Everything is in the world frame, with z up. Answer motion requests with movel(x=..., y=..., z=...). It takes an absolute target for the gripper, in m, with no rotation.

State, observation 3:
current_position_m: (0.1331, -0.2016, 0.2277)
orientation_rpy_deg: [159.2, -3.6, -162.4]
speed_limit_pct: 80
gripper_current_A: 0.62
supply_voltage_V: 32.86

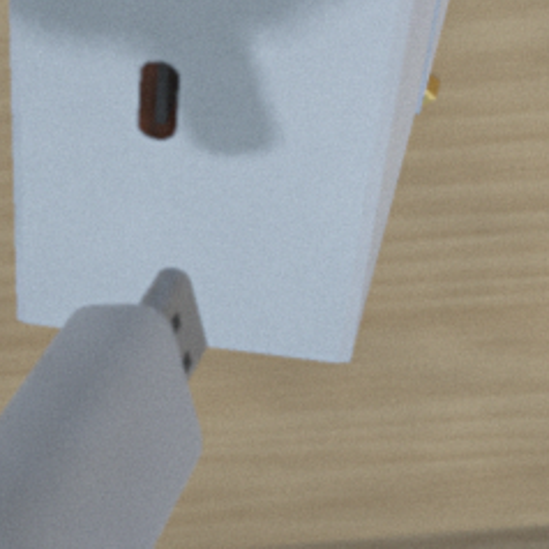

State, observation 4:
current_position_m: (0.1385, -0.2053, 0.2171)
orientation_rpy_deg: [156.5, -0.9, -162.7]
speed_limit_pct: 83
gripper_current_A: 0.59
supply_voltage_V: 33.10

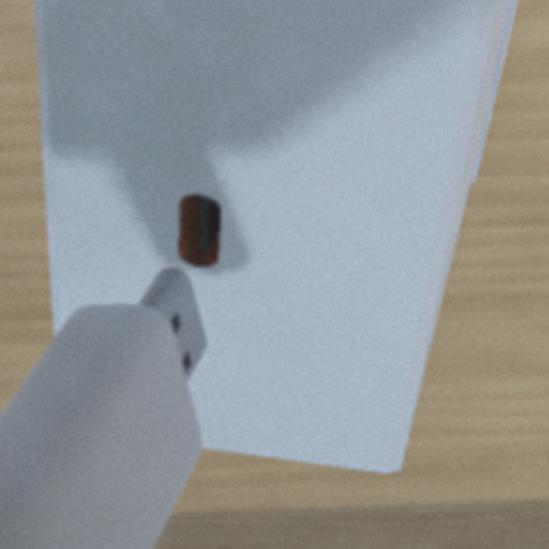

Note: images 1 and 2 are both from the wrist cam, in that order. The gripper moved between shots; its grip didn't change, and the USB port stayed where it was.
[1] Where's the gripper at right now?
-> (0.1385, -0.2053, 0.2171)
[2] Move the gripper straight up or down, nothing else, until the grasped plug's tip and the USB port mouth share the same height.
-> movel(x=0.1385, y=-0.2053, z=0.2123)
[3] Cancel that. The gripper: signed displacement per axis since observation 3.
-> (0.0054, -0.0037, -0.0106)
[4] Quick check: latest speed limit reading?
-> 83%
